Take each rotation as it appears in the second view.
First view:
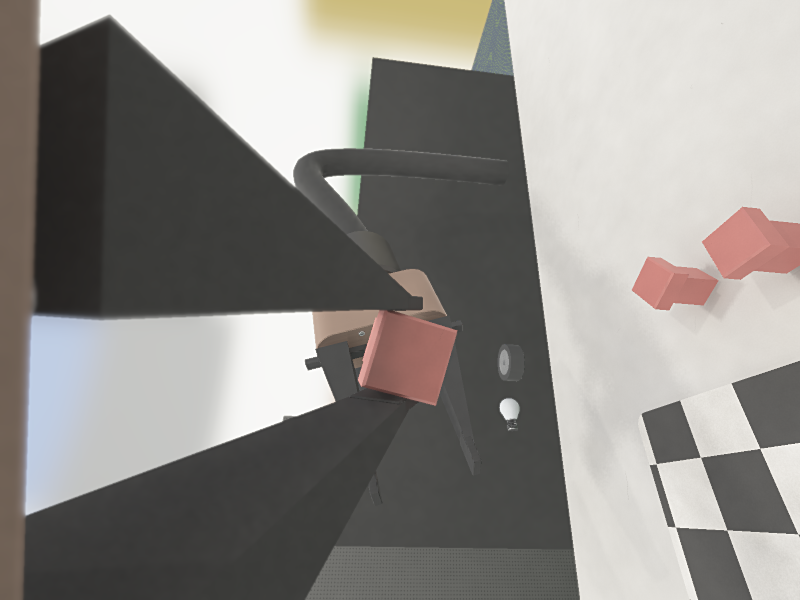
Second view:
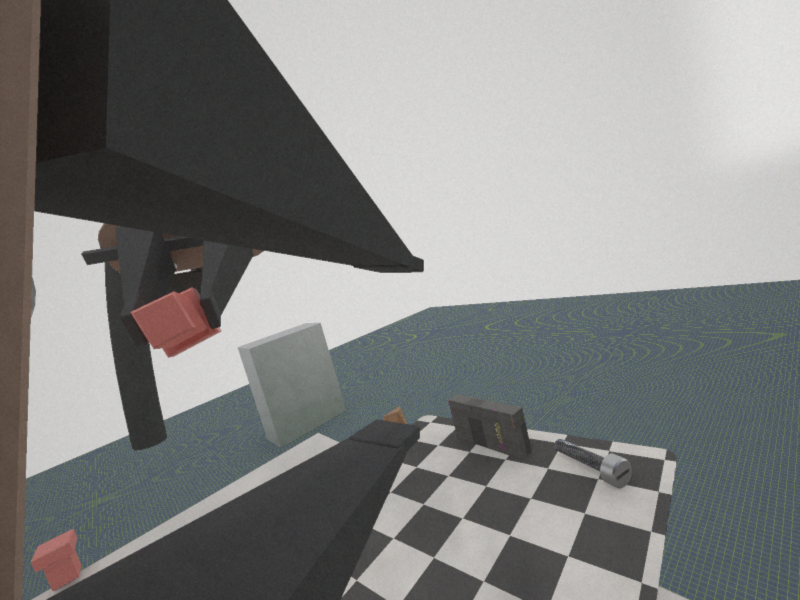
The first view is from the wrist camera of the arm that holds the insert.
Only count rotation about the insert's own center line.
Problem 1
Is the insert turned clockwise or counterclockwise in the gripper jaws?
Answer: counterclockwise
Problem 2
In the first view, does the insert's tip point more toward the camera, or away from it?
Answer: away
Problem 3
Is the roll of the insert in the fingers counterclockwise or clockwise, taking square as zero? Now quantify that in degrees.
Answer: counterclockwise, 16°
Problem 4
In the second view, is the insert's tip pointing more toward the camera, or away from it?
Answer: toward
